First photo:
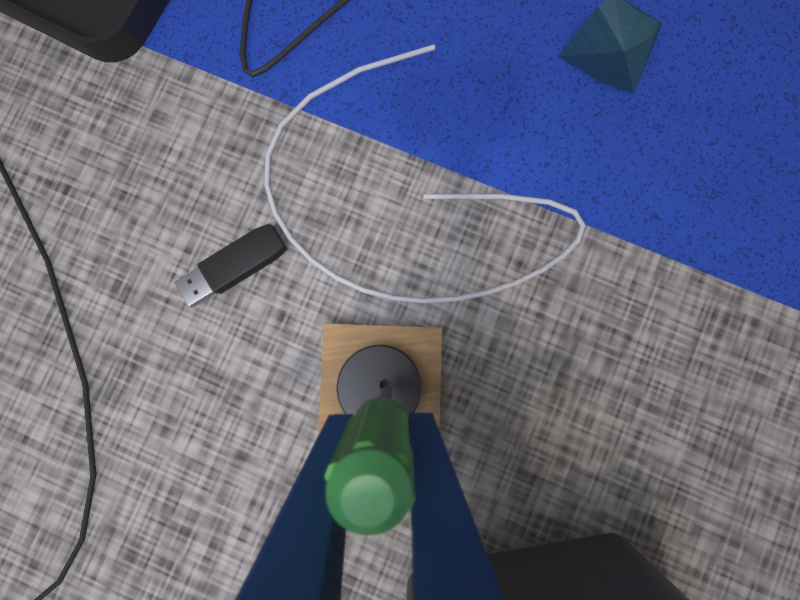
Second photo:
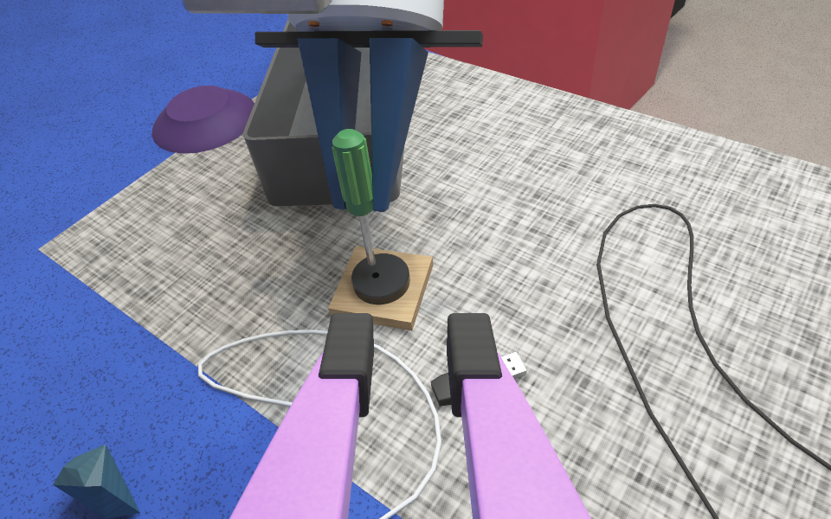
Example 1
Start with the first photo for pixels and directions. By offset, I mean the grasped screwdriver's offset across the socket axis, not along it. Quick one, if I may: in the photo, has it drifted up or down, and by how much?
Down, 1.5 mm
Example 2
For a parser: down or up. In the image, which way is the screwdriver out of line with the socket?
down
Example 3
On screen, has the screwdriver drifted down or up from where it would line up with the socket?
Down
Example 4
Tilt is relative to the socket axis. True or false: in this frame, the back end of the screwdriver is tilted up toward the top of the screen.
False
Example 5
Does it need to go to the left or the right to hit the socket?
left
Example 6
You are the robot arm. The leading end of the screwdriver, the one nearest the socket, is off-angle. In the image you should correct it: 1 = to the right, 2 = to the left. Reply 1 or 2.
1
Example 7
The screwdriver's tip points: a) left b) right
a
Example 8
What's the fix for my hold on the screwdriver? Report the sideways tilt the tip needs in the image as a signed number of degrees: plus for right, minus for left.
2°
